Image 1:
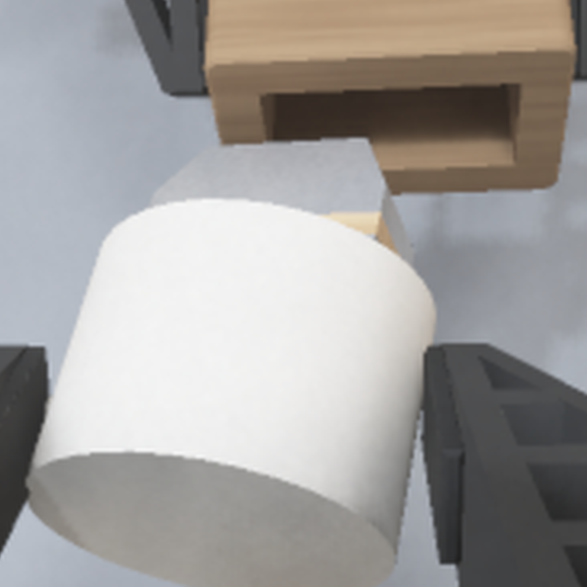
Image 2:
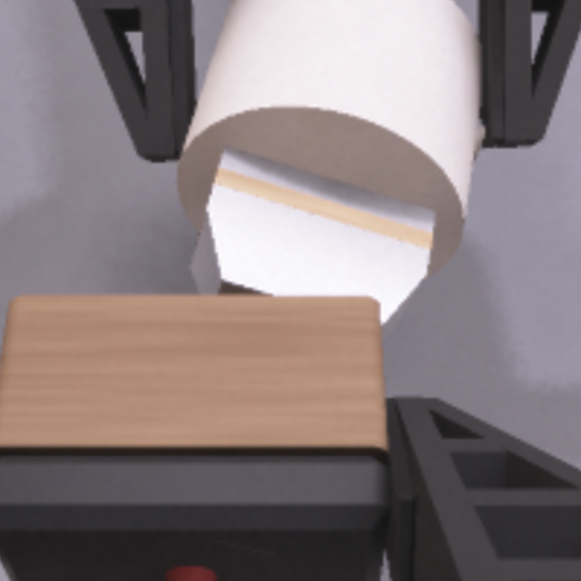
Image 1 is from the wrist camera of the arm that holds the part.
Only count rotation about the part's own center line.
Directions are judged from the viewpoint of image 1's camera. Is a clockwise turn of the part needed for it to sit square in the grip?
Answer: Yes
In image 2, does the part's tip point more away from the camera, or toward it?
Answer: Toward
